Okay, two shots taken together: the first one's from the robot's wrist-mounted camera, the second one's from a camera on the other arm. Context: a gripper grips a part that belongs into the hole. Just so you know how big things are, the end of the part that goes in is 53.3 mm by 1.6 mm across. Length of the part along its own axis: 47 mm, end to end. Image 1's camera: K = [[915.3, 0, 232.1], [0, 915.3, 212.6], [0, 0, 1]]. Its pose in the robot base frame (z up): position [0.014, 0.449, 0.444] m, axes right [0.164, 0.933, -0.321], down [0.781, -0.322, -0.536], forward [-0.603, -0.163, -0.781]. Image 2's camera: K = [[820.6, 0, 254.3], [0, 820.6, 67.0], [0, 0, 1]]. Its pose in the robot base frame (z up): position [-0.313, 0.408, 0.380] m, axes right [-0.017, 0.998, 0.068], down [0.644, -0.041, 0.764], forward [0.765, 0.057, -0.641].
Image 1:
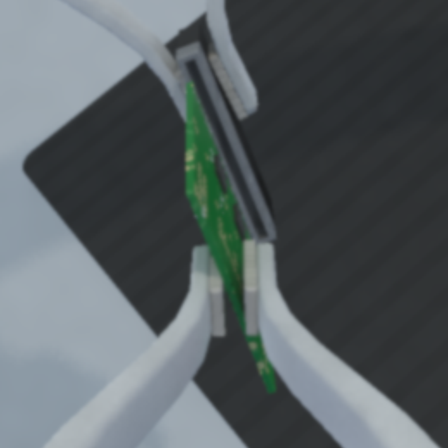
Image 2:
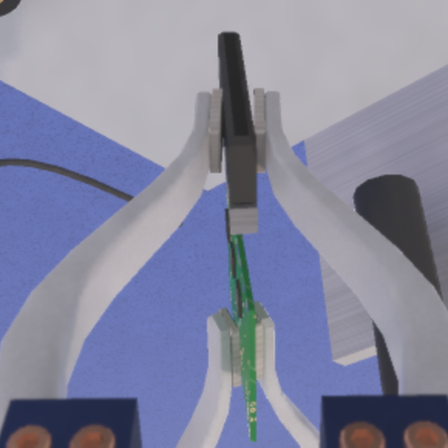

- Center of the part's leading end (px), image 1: (225, 178)
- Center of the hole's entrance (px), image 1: (228, 154)
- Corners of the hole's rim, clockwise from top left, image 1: (183, 62), (194, 58), (269, 236), (259, 240)
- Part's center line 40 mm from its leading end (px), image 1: (233, 279)
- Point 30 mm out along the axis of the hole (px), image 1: (230, 211)
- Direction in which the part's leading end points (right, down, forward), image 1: [-0.04, -0.55, 0.83]
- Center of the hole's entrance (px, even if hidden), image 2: (236, 163)
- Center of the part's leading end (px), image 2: (238, 232)
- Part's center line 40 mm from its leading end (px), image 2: (241, 342)
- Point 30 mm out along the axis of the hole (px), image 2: (239, 260)
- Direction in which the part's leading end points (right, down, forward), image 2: [-0.01, -0.87, -0.50]
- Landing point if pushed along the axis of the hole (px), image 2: (237, 170)
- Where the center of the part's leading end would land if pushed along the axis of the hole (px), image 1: (224, 144)

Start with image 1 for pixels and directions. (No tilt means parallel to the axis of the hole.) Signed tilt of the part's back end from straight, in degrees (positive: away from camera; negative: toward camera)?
+4°

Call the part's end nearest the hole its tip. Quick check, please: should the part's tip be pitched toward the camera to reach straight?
No

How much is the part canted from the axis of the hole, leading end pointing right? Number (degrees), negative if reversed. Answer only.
-1

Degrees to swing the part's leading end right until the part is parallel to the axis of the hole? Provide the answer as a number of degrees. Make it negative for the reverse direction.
+1

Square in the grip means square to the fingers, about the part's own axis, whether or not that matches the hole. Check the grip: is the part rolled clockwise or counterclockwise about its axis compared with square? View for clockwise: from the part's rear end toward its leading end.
Counterclockwise

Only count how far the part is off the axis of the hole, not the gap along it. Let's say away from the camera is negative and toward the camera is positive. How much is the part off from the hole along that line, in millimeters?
+2.8 mm

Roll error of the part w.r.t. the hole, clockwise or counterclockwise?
Clockwise
